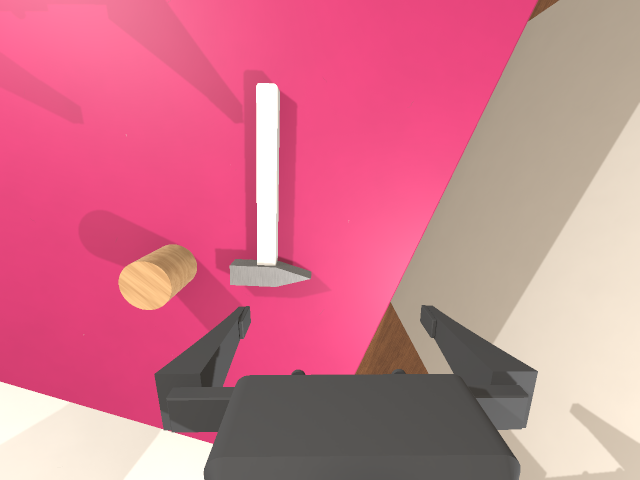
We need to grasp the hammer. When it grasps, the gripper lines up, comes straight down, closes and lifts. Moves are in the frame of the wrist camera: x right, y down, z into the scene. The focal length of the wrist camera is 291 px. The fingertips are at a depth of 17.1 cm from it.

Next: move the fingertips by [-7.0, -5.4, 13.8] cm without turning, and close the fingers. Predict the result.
It's held firmly, and lifts cleanly.

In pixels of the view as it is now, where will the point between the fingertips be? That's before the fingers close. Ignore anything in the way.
[262, 230]

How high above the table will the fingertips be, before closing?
0.8 cm
